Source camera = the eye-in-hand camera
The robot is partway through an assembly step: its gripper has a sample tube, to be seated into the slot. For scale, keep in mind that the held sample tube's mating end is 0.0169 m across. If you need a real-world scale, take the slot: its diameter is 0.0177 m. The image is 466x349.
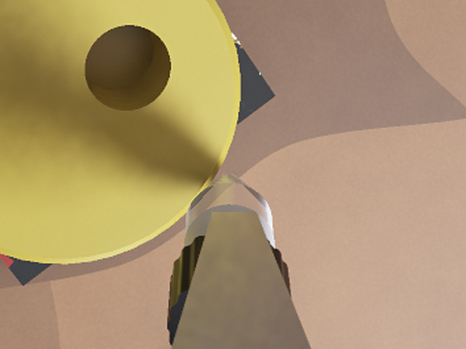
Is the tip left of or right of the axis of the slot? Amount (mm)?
20.8 mm right
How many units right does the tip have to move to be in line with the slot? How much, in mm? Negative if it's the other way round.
-20.8
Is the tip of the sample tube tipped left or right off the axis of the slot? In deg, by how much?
13.0° right
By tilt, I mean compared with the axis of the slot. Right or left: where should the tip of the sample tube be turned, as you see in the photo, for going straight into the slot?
left
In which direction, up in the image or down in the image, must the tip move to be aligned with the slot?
Up
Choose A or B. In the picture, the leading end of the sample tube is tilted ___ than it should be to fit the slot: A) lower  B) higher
B
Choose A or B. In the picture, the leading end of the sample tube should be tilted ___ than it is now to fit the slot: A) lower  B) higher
A
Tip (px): (228, 181)
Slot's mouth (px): (128, 68)
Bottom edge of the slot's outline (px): (128, 110)
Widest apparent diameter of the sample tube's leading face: 20 px
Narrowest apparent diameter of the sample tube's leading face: 18 px
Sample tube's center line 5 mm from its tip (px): (228, 194)
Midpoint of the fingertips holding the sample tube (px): (233, 282)
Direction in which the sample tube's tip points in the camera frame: [-0.01, -0.28, 0.96]
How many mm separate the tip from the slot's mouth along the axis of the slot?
Unclear from nearly end-on: roughly 0 to 15 mm. A look from the side would help.
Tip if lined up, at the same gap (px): (128, 68)
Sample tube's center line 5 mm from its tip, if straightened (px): (233, 189)
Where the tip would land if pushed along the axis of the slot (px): (227, 180)
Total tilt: 17.8°
